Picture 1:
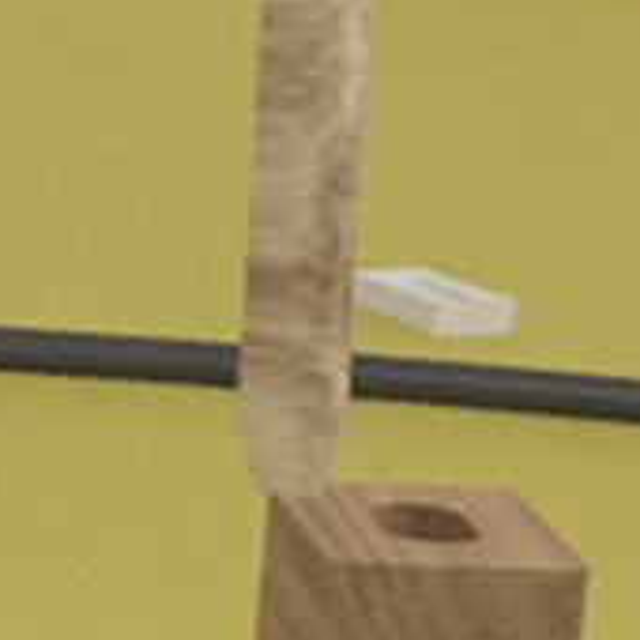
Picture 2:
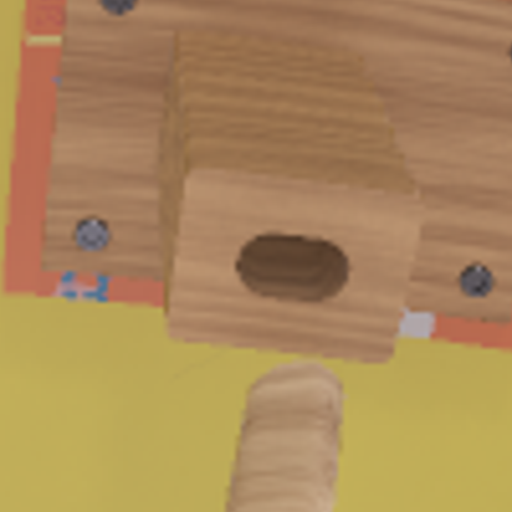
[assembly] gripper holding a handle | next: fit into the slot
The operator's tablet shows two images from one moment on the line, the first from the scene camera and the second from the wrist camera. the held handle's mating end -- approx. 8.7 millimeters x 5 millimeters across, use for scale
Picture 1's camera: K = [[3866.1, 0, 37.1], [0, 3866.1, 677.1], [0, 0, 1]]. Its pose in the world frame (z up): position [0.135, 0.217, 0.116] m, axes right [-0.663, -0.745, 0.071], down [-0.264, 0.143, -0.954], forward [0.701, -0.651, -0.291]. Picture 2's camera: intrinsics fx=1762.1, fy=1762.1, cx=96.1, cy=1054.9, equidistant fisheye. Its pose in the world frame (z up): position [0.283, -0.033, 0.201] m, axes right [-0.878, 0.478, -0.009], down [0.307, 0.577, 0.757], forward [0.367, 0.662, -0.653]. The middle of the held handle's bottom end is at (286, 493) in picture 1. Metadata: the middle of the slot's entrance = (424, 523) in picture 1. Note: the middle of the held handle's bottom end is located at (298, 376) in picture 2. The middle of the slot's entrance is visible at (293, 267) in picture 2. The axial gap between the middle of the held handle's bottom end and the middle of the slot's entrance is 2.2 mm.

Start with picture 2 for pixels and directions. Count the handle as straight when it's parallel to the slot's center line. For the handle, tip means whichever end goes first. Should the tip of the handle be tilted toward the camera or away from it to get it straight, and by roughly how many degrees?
Toward the camera, 3°
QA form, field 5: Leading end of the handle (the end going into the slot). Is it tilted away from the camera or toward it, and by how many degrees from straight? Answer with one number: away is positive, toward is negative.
3°
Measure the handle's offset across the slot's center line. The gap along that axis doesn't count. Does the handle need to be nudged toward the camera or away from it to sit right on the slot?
Toward it
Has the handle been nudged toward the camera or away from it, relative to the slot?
Away from it
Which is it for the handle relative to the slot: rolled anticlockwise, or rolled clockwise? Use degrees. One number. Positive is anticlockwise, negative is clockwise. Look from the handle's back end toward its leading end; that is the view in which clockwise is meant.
21
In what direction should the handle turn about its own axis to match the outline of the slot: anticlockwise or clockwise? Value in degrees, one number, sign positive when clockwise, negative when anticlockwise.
21
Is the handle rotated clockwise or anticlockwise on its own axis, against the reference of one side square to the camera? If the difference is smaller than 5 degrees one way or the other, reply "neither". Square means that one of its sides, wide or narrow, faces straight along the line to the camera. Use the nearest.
anticlockwise
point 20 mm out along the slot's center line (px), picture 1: (456, 222)
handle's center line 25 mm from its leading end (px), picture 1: (309, 103)
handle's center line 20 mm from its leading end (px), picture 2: (283, 481)
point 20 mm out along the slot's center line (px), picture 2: (314, 366)
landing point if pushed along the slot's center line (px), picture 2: (296, 365)
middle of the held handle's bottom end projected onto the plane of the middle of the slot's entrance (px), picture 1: (283, 525)
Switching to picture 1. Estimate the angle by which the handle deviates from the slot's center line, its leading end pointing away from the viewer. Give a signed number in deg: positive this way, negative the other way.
-8
